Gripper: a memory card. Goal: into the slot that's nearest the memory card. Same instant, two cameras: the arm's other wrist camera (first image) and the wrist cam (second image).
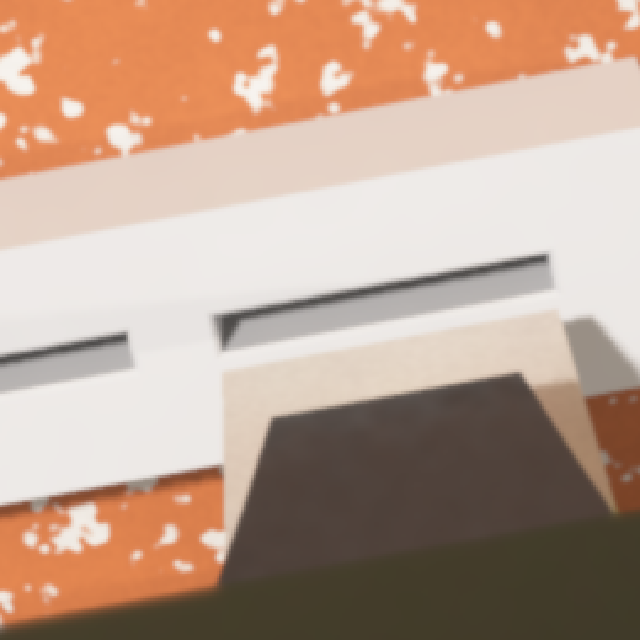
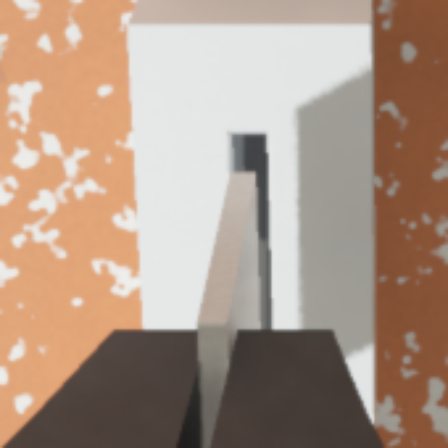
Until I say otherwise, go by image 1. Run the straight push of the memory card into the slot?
Yes. It's lined up and straight, so slide it straight in.
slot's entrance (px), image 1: (384, 305)
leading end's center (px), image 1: (391, 352)
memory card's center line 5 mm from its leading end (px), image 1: (395, 382)
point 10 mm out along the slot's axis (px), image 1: (393, 362)
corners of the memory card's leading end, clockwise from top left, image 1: (221, 370), (557, 307), (561, 334), (227, 396)
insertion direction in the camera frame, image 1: [0.00, -0.44, 0.90]
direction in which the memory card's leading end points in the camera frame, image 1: [0.00, -0.44, 0.90]
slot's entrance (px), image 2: (253, 271)
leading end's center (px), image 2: (247, 308)
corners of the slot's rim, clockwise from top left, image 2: (231, 134), (267, 134), (274, 401), (240, 401)
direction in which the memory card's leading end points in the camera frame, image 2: [0.00, -0.41, 0.91]
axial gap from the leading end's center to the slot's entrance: 8 mm
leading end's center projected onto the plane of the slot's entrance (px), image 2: (253, 271)
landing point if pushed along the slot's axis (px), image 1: (384, 305)
